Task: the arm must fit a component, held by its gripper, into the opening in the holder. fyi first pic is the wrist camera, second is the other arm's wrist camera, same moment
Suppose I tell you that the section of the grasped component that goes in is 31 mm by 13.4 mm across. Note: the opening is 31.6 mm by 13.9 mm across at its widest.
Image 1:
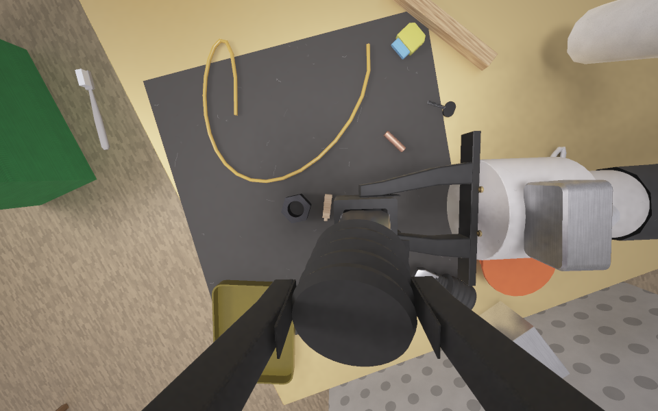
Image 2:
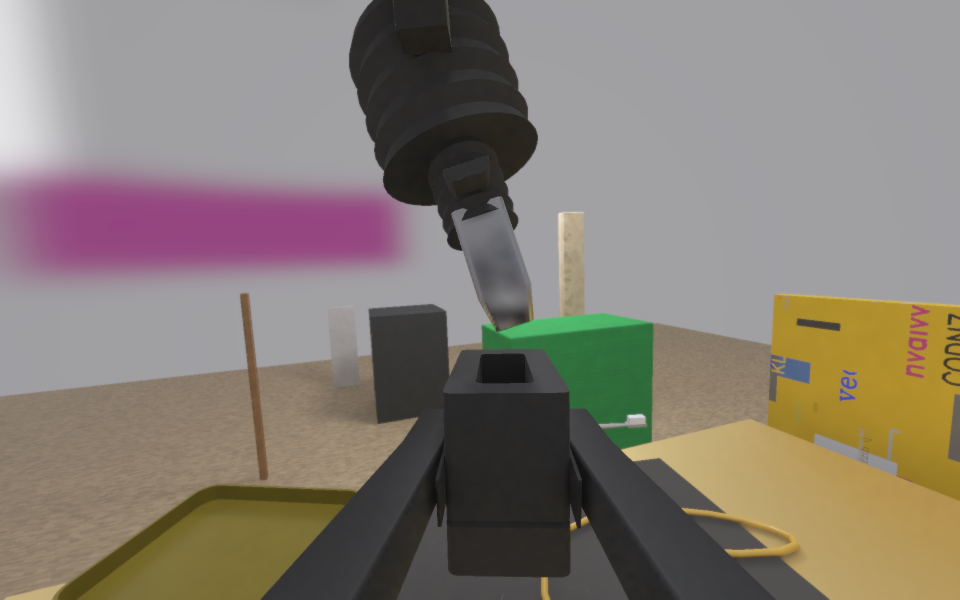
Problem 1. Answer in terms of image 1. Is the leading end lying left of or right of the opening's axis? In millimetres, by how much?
left, 0.4 mm
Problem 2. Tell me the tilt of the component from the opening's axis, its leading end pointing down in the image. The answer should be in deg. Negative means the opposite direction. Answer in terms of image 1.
-17
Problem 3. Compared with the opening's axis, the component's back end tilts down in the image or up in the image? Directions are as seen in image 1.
down
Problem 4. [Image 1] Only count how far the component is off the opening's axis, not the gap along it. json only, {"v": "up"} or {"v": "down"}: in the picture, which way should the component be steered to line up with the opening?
{"v": "down"}
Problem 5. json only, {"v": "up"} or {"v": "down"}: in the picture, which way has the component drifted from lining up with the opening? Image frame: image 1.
{"v": "up"}
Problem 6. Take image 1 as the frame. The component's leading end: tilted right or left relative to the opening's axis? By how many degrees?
right, 9°
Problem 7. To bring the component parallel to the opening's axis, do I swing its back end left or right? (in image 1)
right
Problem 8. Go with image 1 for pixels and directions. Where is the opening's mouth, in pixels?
[365, 218]
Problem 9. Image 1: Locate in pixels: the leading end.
[366, 217]
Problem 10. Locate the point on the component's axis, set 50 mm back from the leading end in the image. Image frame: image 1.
[359, 262]
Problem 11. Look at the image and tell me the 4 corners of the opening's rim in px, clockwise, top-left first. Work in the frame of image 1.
[343, 209], [387, 208], [387, 227], [343, 228]
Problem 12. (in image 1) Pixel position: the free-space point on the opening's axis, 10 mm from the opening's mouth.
[366, 221]
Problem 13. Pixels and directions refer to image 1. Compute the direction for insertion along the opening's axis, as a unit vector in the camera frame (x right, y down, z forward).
[0.06, -0.12, 0.99]
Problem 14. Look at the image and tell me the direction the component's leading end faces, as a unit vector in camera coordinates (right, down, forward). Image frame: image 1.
[0.20, -0.40, 0.89]
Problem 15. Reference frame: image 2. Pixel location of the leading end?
[513, 326]
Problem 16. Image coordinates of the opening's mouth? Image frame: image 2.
[503, 366]
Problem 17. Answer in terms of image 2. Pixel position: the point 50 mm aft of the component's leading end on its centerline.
[460, 162]
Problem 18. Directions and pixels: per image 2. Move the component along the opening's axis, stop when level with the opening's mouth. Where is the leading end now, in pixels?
[514, 365]
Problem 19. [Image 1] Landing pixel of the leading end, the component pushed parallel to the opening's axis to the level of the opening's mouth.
[364, 214]
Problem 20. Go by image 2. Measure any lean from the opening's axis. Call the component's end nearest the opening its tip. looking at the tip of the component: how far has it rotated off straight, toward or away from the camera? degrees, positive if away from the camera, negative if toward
-9°
